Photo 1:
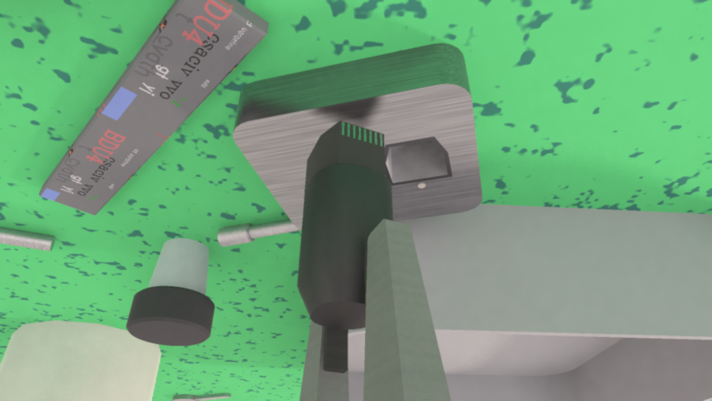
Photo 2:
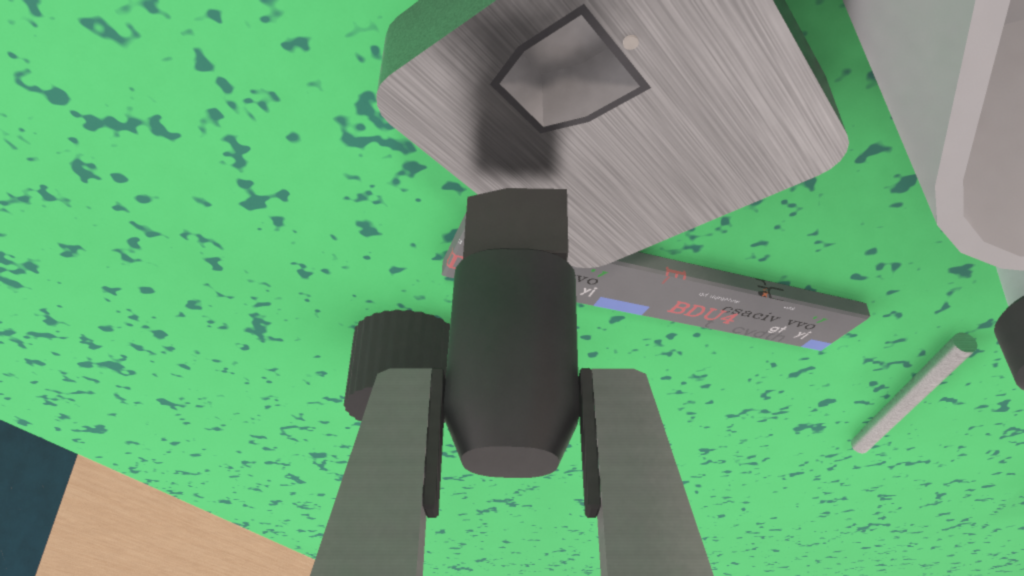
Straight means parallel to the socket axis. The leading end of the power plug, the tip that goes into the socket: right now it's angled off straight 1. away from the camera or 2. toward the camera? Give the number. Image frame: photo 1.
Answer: 1

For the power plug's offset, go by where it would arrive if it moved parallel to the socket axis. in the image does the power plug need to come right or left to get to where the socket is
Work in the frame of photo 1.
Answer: right

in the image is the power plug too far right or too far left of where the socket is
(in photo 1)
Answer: too far left

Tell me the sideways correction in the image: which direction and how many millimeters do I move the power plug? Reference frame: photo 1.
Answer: Right, 15.5 mm

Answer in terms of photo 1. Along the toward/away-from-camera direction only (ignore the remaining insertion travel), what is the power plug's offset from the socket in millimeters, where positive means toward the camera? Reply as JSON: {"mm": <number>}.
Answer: {"mm": 15.5}

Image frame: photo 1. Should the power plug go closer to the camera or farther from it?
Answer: Farther

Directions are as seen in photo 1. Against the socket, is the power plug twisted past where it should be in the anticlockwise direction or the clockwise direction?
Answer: clockwise

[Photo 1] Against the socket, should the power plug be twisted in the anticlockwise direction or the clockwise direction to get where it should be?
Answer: anticlockwise

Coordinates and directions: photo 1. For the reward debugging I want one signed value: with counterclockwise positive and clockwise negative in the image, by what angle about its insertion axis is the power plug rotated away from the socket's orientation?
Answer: -38°
